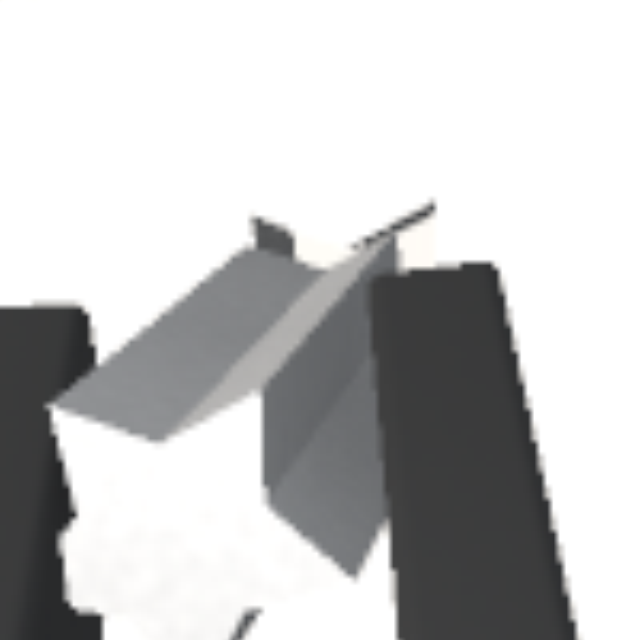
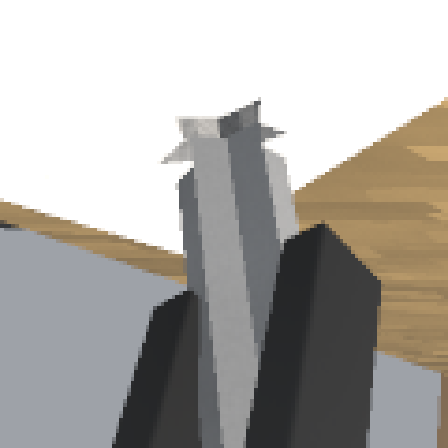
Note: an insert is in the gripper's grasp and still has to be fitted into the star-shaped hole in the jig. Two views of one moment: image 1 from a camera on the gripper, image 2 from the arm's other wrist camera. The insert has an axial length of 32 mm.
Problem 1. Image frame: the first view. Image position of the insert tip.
(335, 338)
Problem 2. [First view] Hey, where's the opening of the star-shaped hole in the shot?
(353, 334)
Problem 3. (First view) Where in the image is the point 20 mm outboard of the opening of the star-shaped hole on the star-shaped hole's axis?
(307, 356)
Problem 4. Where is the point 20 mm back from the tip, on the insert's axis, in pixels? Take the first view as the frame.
(249, 446)
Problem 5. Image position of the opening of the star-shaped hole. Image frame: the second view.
(222, 137)
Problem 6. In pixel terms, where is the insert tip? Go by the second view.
(229, 158)
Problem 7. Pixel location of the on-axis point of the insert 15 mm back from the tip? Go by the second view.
(247, 285)
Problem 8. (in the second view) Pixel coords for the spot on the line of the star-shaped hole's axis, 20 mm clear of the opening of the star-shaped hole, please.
(253, 325)
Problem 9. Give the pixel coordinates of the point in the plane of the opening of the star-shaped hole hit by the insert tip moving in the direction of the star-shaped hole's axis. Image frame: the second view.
(226, 135)
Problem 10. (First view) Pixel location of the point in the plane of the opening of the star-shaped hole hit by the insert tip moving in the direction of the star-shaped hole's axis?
(341, 336)
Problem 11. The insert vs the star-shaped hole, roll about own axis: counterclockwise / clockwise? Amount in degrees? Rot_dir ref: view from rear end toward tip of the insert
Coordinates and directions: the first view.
Counterclockwise, 1.8°
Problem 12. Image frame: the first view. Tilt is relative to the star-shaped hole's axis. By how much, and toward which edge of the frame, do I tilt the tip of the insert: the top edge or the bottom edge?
9.8° toward the bottom edge
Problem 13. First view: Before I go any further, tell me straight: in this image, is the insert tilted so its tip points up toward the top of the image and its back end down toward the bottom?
Yes
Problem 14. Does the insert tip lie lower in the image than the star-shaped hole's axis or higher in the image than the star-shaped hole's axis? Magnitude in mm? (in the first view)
Lower, 0.1 mm
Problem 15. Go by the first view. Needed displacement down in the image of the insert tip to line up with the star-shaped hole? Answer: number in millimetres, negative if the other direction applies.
-0.1
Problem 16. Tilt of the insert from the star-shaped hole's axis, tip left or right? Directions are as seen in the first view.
Right
